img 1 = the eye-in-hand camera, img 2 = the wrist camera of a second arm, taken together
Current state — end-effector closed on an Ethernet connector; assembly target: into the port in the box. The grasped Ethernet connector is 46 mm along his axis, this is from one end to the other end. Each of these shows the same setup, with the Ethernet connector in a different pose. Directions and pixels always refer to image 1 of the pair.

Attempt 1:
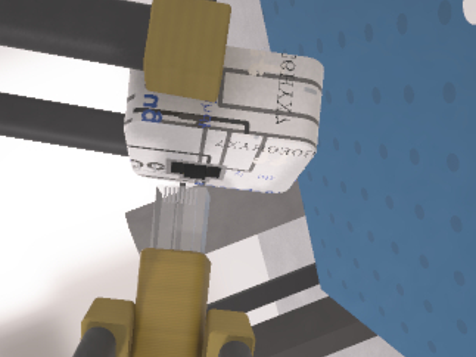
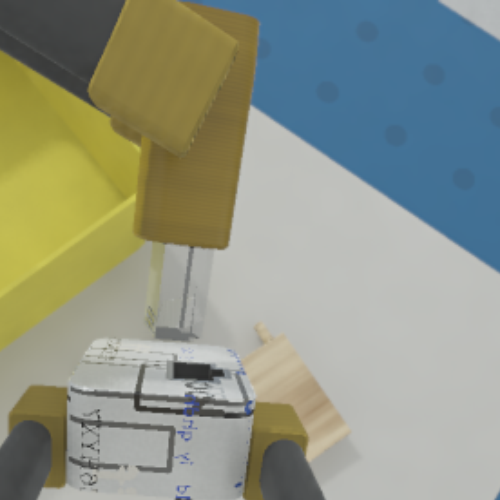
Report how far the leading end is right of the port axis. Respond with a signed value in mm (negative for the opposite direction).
-2.3

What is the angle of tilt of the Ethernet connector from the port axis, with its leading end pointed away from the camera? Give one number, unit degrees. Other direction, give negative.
-3

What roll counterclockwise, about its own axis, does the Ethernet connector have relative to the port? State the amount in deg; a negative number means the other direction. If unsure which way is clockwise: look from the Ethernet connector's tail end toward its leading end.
12

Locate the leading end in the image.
(183, 190)

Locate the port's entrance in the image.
(195, 169)

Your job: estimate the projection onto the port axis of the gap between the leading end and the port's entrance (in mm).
7.0 mm

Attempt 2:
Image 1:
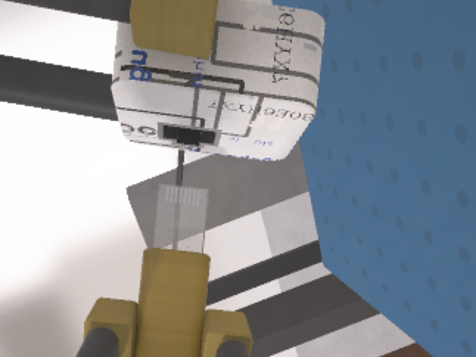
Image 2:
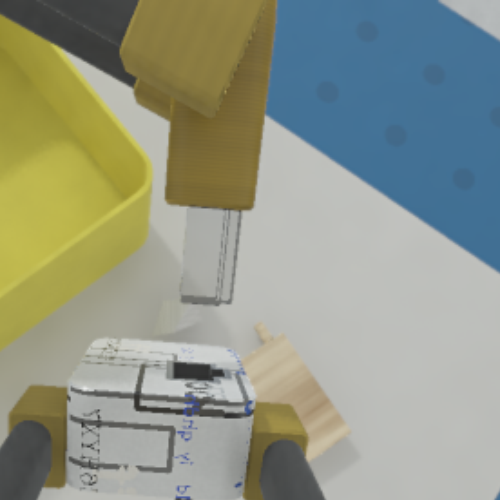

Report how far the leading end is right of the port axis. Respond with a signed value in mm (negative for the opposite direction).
0.0

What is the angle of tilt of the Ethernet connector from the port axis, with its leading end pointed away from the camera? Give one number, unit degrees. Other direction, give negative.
0

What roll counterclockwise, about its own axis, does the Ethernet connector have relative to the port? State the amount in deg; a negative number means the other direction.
0

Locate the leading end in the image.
(183, 189)

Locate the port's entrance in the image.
(189, 134)

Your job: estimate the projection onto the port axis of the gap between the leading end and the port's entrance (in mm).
12.7 mm
